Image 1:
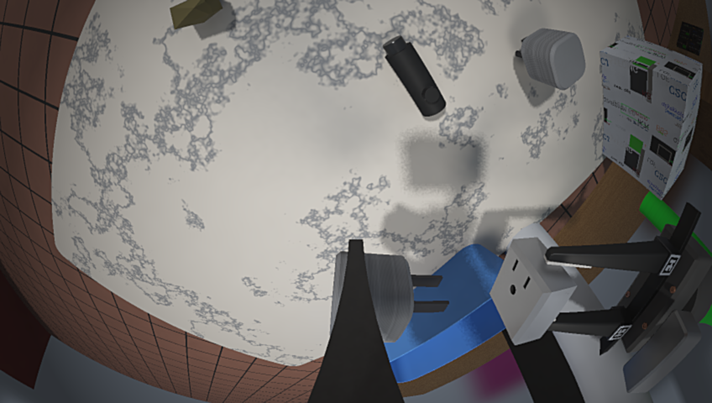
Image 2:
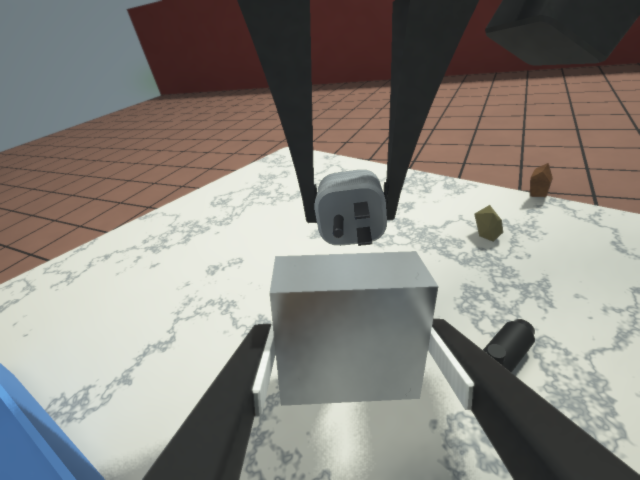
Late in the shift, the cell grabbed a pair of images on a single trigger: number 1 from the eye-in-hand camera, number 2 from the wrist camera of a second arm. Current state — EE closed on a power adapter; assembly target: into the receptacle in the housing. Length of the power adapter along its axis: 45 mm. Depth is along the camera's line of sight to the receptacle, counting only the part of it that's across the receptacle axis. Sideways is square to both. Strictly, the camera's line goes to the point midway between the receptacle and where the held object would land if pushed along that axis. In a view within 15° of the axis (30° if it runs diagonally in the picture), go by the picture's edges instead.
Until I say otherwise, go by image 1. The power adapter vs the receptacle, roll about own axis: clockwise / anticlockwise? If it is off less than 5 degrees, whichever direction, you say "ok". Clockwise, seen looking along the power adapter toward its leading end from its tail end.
clockwise
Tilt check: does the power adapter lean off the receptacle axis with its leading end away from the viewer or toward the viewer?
away
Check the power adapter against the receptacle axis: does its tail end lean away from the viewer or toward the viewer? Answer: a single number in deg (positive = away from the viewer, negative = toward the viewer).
-4.8
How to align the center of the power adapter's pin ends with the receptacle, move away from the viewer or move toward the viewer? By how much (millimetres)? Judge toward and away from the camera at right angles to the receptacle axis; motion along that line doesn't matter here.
3.6 mm away
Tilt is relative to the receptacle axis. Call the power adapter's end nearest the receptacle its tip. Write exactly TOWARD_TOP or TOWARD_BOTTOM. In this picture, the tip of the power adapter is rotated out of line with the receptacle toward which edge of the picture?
TOWARD_BOTTOM
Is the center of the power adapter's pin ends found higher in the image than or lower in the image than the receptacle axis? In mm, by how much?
4.2 mm lower
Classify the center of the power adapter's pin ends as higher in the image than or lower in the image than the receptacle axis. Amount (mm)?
4.2 mm lower
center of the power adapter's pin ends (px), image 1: [439, 300]
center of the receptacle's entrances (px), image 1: [517, 281]
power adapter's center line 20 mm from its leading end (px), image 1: [393, 299]
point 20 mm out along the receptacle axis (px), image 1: [483, 286]
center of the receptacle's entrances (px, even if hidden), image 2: [368, 305]
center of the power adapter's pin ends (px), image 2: [351, 232]
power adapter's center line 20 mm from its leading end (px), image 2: [350, 214]
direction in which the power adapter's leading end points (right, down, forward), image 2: [-0.06, 0.45, -0.89]
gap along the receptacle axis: 43.6 mm
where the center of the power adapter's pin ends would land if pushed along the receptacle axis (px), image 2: [369, 291]
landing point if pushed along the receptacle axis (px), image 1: [522, 289]
